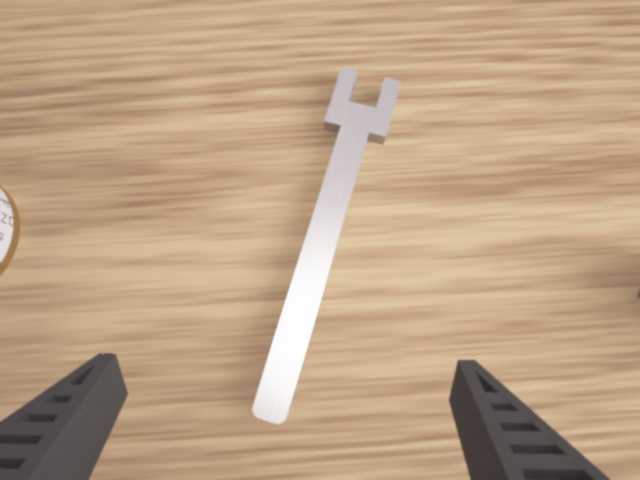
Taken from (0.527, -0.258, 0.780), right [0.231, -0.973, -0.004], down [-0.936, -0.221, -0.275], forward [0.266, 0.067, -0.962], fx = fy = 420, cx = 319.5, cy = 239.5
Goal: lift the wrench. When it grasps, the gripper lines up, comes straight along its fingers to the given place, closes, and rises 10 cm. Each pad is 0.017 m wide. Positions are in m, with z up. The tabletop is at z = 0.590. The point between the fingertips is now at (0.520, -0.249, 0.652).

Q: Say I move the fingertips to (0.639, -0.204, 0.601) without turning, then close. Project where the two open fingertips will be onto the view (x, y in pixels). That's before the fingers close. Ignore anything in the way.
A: (168, 99) and (364, 101)

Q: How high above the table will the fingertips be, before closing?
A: 0.011 m

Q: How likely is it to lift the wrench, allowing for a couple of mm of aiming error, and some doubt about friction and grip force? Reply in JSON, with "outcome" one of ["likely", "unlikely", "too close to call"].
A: {"outcome": "unlikely"}
